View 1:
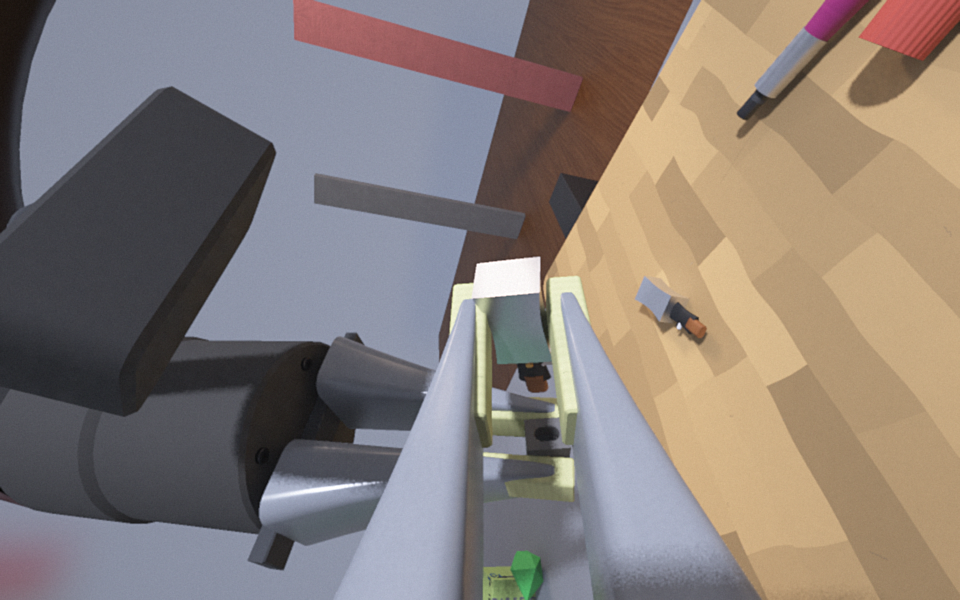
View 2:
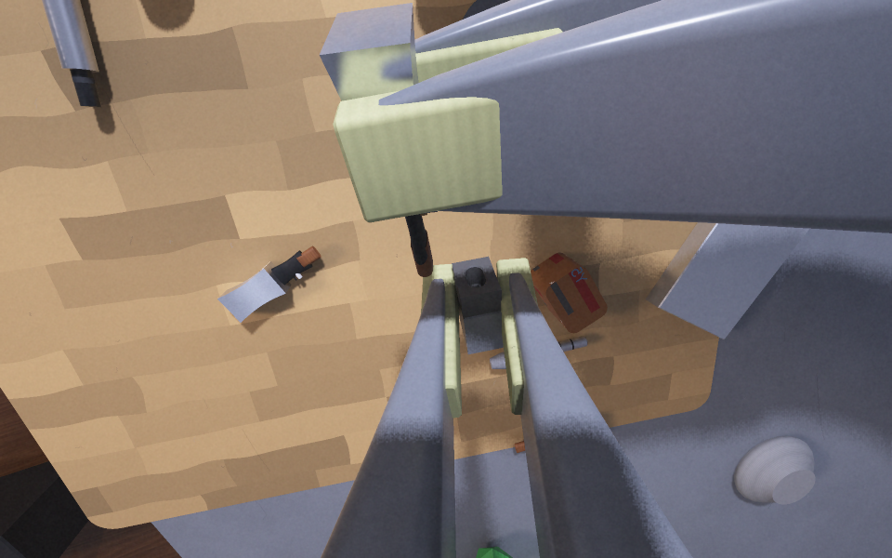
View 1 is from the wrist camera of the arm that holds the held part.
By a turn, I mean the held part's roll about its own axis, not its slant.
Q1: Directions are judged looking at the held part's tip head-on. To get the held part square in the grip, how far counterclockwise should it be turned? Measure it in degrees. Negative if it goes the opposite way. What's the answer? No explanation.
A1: -6
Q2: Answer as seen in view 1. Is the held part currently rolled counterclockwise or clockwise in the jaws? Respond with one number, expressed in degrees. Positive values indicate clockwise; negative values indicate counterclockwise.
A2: 6
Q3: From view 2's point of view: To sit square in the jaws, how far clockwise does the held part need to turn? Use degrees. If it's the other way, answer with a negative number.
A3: -6
